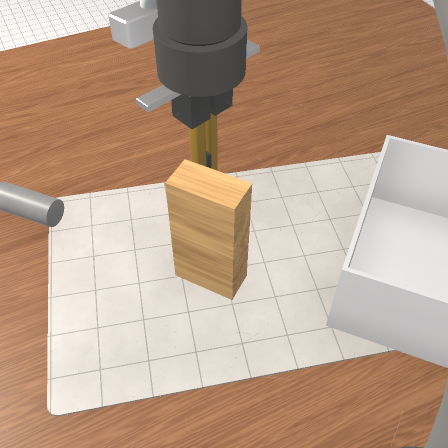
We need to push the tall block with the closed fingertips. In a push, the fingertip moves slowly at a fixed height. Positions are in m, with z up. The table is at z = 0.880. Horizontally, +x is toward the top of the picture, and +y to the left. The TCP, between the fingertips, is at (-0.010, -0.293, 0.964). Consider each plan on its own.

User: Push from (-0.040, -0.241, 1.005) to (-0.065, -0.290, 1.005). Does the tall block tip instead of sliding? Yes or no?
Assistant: Yes

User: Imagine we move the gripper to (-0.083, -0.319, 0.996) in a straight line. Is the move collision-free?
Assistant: No

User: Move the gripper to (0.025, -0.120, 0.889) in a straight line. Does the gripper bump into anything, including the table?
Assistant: Yes

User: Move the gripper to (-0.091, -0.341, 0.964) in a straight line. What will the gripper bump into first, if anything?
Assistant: The tall block
